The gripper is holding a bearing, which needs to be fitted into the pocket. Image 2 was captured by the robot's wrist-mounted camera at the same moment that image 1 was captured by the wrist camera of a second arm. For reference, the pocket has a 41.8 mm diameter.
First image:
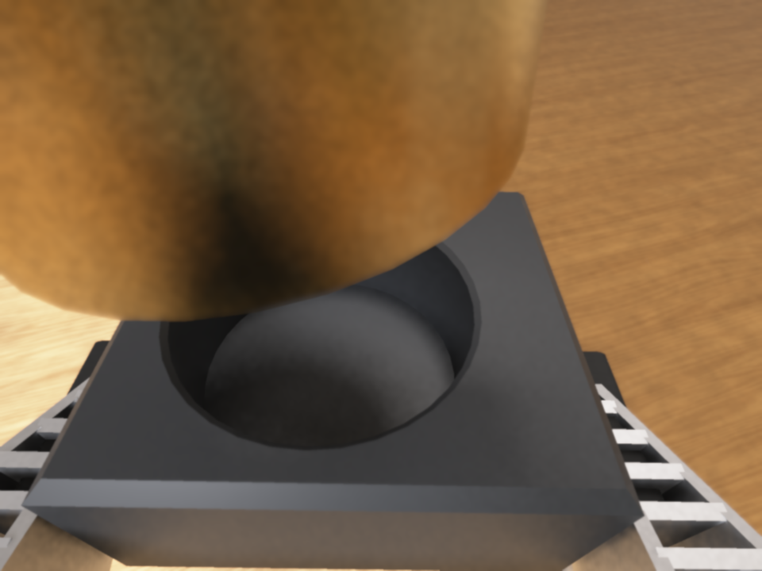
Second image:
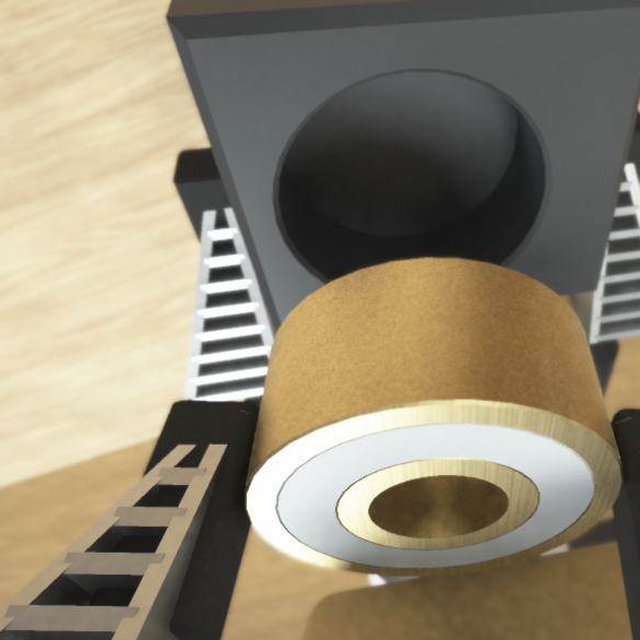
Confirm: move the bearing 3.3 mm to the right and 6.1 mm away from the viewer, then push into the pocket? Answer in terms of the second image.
Not yet. That move goes the wrong way. Tilt the bearing's back end 7° to the right, pivoting on its leading end. Move the bearing 3.3 mm to the right and 6.1 mm toward the viewer. Then guide it straight in.
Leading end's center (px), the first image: (263, 124)
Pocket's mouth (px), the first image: (325, 297)
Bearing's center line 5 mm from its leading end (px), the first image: (244, 59)
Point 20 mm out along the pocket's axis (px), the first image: (313, 171)
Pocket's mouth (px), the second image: (418, 205)
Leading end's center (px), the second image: (432, 375)
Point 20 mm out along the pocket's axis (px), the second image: (440, 294)
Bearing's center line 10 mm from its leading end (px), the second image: (435, 441)
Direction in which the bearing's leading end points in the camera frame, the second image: [-0.08, -0.74, 0.67]
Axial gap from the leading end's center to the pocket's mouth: 28.4 mm
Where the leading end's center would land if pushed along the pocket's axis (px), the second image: (404, 240)
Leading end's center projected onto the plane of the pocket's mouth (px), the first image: (299, 334)
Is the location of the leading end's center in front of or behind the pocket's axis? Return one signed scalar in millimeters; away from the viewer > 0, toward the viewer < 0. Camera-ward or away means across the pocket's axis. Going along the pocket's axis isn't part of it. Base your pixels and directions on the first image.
-5.8
